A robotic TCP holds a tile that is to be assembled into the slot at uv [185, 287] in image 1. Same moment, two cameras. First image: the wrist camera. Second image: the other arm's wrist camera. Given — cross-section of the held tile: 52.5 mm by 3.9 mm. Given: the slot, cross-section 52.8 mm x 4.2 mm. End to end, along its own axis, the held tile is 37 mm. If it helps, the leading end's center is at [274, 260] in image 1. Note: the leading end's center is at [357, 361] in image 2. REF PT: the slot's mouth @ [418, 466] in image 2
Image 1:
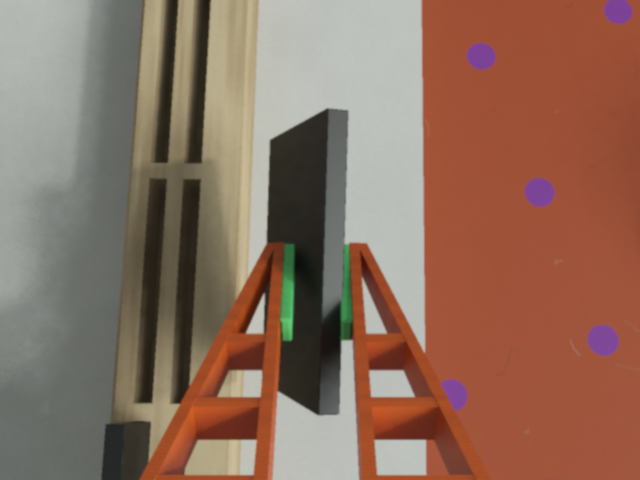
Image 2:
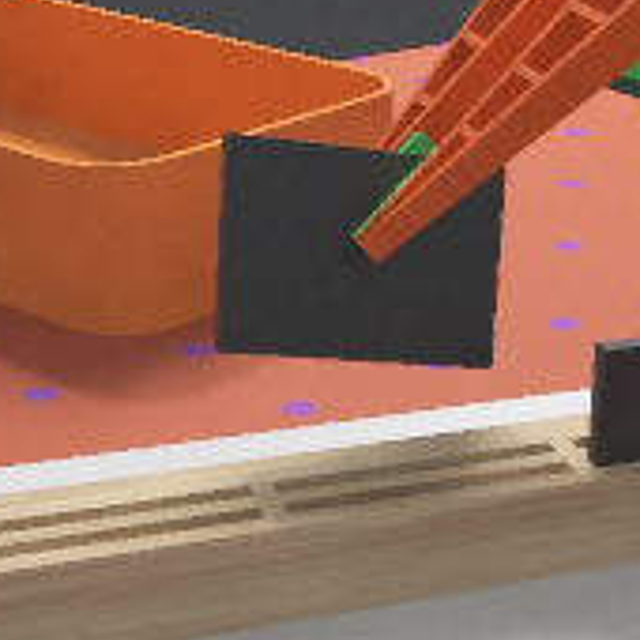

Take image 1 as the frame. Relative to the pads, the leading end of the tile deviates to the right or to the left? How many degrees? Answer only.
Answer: Left, 19 degrees
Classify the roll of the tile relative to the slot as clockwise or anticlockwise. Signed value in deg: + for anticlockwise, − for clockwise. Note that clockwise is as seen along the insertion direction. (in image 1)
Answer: 1
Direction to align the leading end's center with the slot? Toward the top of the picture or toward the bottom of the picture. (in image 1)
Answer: Down
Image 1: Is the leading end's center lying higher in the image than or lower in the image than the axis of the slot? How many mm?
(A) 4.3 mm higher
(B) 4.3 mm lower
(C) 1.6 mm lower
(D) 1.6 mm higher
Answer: A
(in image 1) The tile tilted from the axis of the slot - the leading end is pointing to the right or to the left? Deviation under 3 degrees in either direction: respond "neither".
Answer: Left
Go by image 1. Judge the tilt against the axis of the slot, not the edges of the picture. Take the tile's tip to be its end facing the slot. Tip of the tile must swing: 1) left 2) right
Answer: 2
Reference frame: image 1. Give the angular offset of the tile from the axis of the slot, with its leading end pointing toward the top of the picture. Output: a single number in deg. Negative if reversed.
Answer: 10
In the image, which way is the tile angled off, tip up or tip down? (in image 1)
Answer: Tip up
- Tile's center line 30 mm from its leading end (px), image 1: [319, 260]
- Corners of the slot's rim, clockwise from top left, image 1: [183, 178], [200, 179], [188, 404], [169, 404]
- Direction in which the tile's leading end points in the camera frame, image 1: [-0.33, 0.02, 0.94]
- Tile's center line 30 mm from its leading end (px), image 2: [366, 192]
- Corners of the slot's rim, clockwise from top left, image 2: [271, 482], [548, 441], [557, 451], [277, 493]
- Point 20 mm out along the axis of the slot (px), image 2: [418, 362]
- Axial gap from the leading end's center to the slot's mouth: 12.1 mm
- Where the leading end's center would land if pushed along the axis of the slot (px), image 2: [358, 420]
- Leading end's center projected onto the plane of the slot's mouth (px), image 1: [277, 269]
